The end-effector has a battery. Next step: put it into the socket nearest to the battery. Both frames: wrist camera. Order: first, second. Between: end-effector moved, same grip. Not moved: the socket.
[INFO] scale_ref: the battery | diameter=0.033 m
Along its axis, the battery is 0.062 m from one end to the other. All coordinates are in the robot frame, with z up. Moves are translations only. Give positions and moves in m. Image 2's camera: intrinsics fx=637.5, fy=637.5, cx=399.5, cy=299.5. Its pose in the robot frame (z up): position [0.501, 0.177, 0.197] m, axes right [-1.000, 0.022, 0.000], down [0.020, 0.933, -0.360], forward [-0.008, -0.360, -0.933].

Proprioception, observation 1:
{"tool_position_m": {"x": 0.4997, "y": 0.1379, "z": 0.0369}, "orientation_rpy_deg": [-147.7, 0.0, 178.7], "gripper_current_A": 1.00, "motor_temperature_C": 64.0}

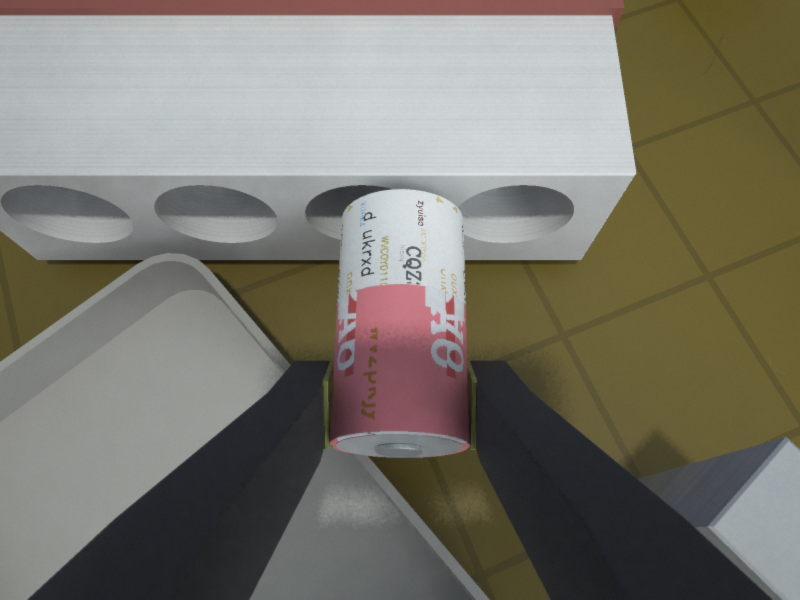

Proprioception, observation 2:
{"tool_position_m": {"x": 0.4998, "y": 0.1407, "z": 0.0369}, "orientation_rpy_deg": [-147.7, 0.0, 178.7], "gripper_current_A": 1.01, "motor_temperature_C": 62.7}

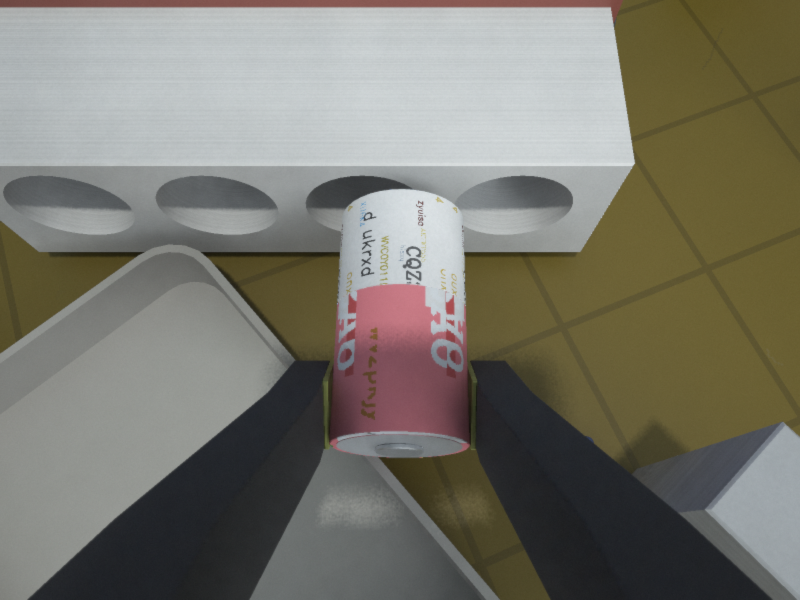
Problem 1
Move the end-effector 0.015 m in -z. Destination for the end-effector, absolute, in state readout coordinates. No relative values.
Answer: {"x": 0.4998, "y": 0.1407, "z": 0.0219}
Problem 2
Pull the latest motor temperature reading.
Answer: 62.7 C
